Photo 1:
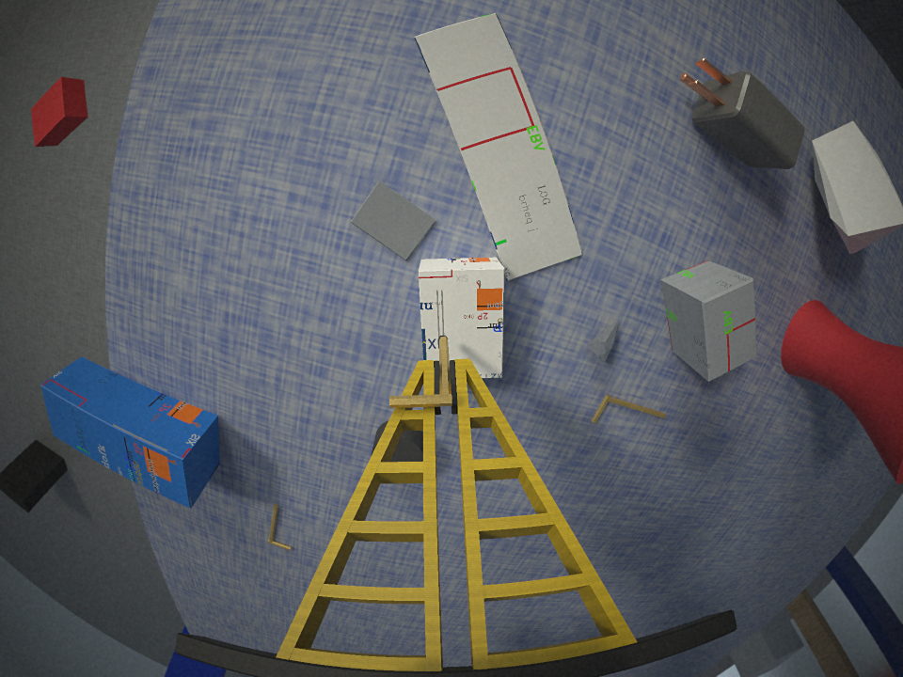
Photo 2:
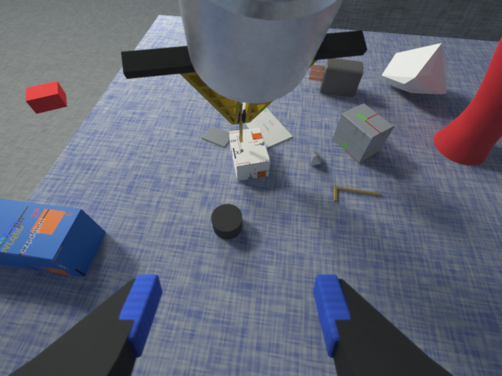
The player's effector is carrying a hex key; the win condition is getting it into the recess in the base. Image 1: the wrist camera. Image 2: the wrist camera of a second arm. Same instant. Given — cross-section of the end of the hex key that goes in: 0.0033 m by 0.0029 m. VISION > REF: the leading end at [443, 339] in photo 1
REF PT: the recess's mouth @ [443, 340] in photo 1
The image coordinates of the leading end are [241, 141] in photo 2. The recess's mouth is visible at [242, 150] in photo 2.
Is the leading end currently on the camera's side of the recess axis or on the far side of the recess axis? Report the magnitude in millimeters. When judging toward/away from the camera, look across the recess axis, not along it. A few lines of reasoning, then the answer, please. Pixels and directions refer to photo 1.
Photo 1: leading end at [443, 339], recess at [443, 340]
Photo 2: leading end at [241, 141], recess at [242, 150]
Let g be the gap along the axis, d the offset away from photo 1's camera, and s the offset to the right in photo 1
s ≈ 0.1 mm
In photo 1 it looks -0.1 mm out along the axis: 0.38 g + 0.92 d = -0.1
In photo 2 it looks 8.7 mm out along the axis: 0.66 g - 0.74 d + 0.11 s = 8.7
Solving: g = 8.9 mm, d = -3.8 mm
So: camera's side, 3.8 mm
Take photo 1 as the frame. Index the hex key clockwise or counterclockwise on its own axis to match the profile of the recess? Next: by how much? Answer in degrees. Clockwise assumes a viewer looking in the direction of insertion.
Can't tell exactly from this view: probably between 14° clockwise and 17° counterclockwise. I'd look again from closer, or from another side.
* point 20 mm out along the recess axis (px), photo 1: [443, 361]
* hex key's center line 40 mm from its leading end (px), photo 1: [445, 392]
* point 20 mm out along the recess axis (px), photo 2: [241, 136]
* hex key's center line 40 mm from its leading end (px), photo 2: [240, 108]
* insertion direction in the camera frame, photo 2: [-0.01, 0.55, 0.83]
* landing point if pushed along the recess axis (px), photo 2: [241, 147]
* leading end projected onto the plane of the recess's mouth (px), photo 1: [443, 331]
